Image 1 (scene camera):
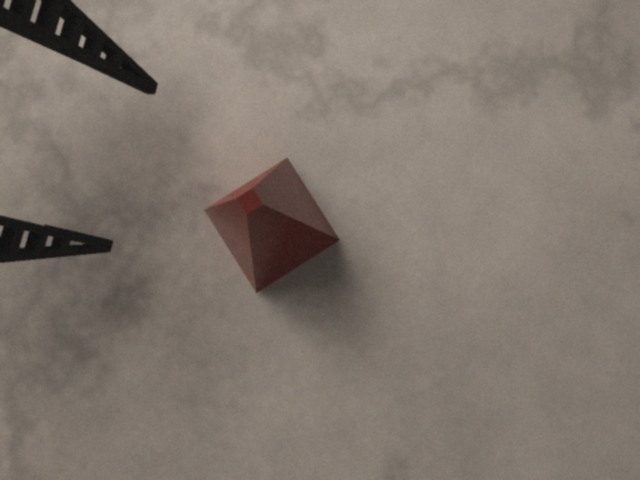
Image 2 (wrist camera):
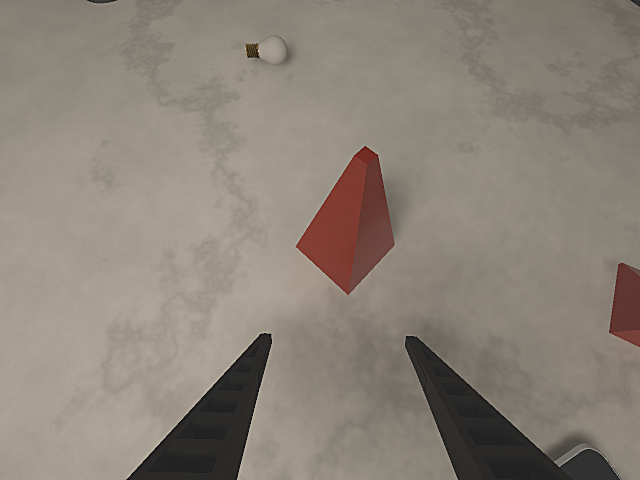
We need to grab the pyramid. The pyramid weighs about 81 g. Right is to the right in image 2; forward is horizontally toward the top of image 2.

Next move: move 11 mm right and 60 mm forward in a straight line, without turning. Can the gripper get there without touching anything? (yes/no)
yes
